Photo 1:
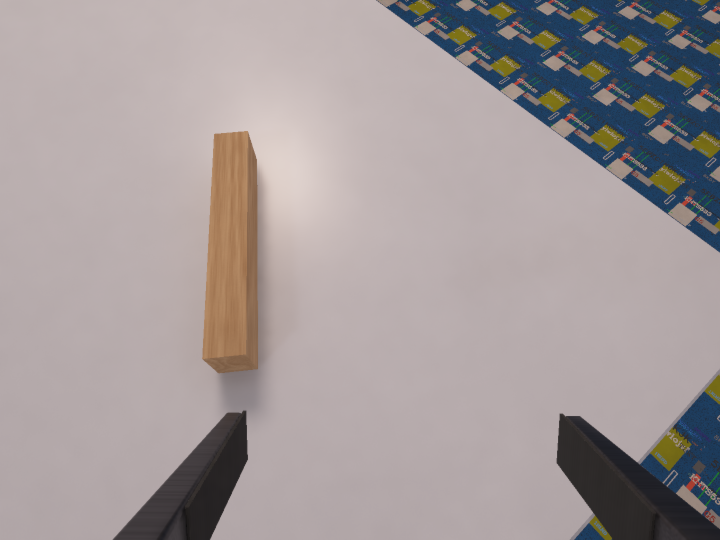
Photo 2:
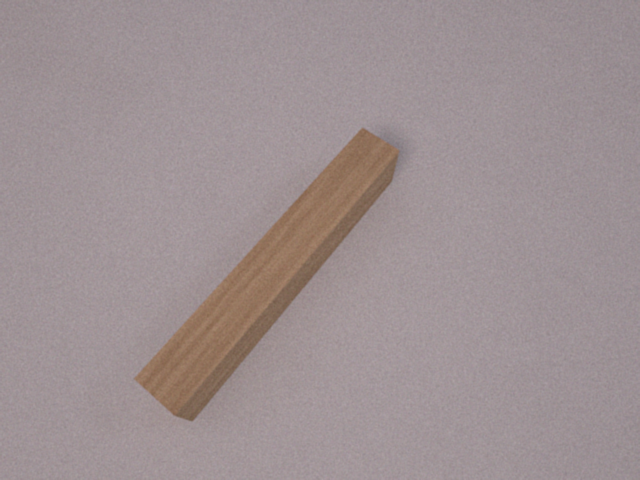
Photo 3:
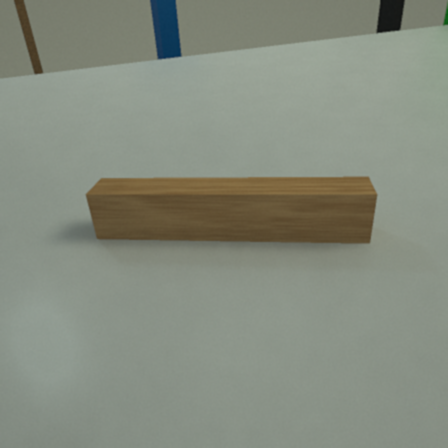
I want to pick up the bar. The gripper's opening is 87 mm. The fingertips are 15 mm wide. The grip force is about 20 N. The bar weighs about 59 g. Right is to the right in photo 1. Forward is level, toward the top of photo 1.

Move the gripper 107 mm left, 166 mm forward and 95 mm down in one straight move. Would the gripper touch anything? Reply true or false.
false

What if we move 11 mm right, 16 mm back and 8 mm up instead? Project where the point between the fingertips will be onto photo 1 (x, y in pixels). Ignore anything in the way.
(450, 498)

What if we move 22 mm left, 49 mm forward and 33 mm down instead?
(334, 316)
